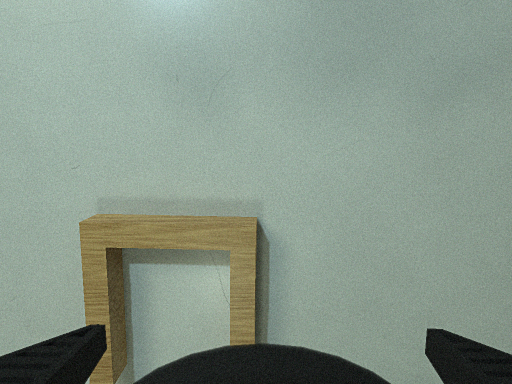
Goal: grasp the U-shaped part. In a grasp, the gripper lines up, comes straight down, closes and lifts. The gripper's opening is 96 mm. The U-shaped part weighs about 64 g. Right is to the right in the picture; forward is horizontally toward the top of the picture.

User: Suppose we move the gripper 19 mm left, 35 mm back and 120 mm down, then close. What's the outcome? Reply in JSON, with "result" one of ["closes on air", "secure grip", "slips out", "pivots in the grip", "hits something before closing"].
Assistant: {"result": "secure grip"}

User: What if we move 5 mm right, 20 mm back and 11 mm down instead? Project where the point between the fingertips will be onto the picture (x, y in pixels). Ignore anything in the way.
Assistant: (278, 376)

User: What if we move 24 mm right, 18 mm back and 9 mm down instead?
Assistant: (335, 375)

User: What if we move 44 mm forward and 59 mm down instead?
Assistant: (264, 173)

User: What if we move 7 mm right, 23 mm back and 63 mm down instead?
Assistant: (279, 307)

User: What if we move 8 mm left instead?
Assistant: (237, 338)

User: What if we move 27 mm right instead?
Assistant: (354, 340)

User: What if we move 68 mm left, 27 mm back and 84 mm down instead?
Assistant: (140, 295)

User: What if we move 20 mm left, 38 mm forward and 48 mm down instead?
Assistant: (215, 188)
